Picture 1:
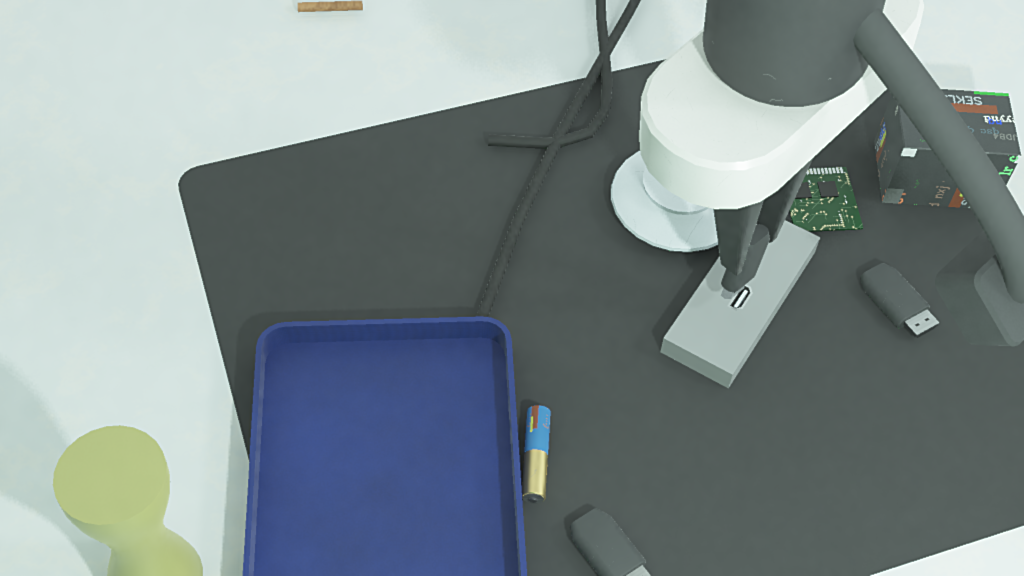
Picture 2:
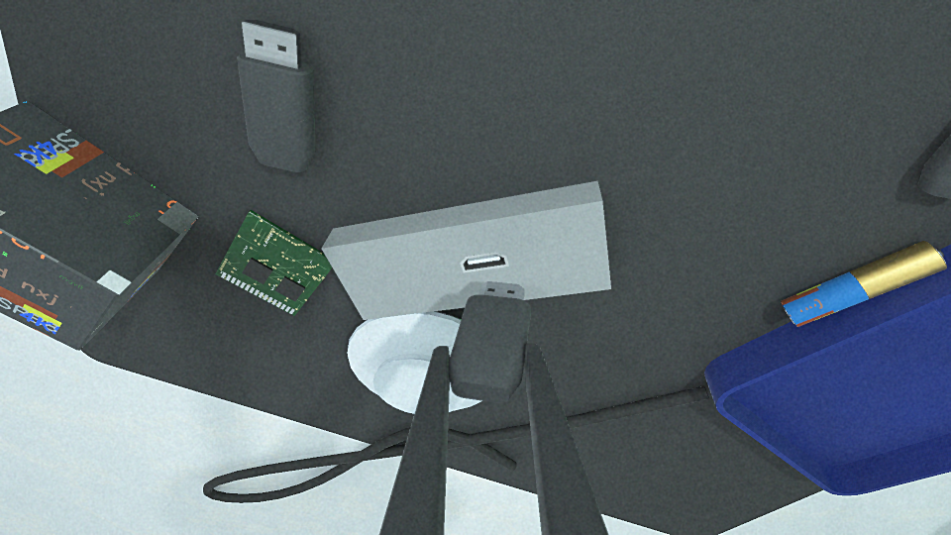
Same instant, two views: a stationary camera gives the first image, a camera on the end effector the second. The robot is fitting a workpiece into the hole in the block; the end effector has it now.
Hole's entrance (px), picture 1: (741, 297)
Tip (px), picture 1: (733, 291)
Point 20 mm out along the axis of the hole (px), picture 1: (748, 273)
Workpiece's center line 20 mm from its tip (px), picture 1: (744, 264)
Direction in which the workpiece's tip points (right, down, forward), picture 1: [-0.11, 0.62, 0.78]
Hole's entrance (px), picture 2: (483, 261)
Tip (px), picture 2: (503, 287)
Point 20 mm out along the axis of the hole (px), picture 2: (478, 303)
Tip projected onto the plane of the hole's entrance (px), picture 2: (504, 265)
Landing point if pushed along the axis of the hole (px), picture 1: (729, 304)
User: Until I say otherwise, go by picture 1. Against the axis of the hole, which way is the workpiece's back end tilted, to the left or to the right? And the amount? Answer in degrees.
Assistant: 3.3 deg right
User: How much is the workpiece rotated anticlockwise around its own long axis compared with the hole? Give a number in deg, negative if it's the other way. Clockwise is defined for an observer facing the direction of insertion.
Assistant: -12.7
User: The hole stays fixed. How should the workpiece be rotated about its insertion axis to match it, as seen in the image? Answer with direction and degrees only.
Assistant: counterclockwise 12.7 degrees
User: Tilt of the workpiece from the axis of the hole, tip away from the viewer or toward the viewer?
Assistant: Toward
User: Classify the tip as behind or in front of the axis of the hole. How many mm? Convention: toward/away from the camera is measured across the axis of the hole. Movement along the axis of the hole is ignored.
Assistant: 5.8 mm in front
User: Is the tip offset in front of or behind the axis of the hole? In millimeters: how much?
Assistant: 5.8 mm in front
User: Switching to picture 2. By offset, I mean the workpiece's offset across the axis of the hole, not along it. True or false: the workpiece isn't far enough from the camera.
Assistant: False
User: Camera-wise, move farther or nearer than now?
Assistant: Nearer
